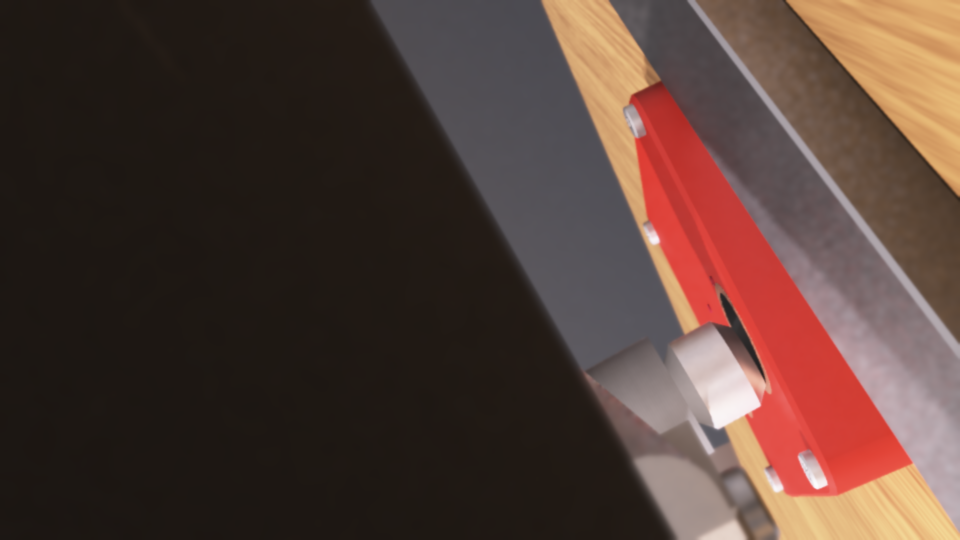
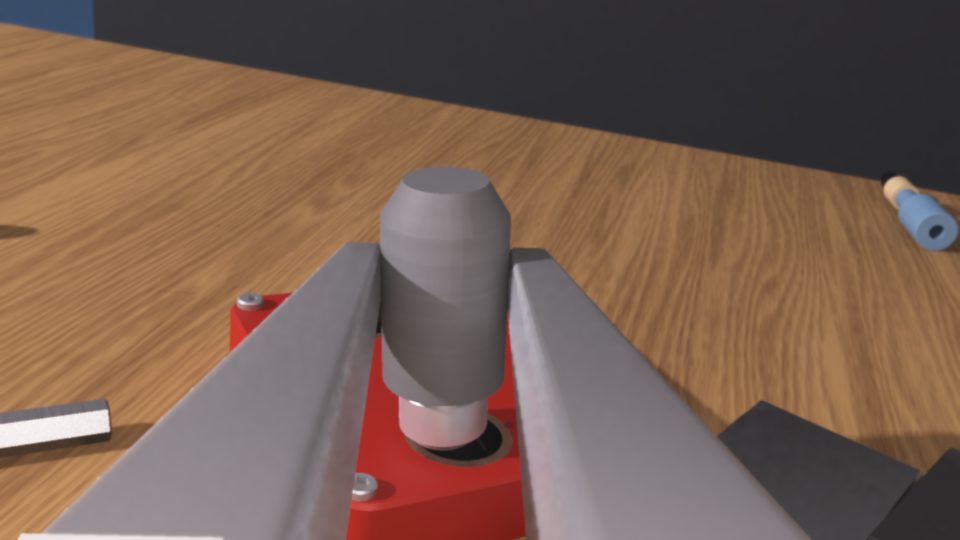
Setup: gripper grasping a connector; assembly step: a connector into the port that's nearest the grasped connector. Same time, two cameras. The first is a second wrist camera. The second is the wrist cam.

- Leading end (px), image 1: (747, 355)
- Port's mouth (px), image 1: (742, 337)
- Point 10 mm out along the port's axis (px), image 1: (692, 360)
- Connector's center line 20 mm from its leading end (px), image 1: (652, 408)
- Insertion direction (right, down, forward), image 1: [0.90, -0.42, -0.10]
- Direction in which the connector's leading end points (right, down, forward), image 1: [0.86, -0.50, -0.11]
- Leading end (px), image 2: (443, 433)
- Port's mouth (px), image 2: (458, 434)
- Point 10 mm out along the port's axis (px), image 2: (463, 393)
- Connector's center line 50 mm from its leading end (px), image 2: (445, 204)
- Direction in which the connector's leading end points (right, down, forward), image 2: [-0.03, 0.92, 0.40]
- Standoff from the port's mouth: 0.07 cm
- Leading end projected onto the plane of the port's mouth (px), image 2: (442, 435)
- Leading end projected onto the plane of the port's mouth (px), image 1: (750, 354)

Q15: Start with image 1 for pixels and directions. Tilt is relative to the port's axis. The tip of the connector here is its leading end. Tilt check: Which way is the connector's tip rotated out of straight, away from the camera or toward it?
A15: The tip is rotated 1.8° toward the camera.

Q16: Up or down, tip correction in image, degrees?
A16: Down 4.8°

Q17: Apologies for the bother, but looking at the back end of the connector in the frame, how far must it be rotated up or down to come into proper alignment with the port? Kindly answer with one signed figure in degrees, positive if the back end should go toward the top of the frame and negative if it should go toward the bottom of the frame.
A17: +4.8°

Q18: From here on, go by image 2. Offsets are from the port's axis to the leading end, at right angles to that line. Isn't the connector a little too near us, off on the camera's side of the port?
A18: Yes

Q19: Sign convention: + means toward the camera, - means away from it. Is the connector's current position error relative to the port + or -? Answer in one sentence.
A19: The error is +.
